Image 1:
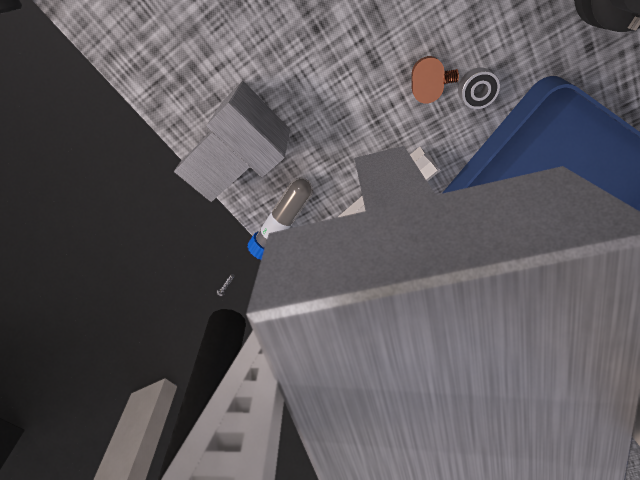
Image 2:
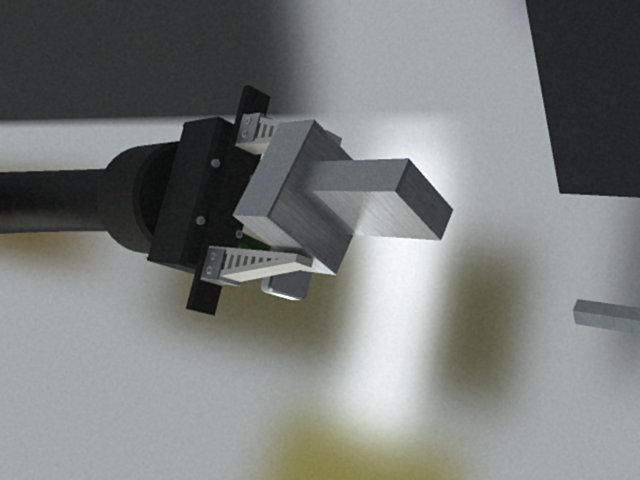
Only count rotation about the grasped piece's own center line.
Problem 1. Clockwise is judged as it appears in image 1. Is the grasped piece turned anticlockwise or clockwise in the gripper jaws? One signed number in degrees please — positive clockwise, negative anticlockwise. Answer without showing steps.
-15.1
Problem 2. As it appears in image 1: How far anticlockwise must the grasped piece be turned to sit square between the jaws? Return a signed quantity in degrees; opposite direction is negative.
-15.1
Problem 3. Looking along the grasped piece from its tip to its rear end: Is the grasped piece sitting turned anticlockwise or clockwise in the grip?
Clockwise
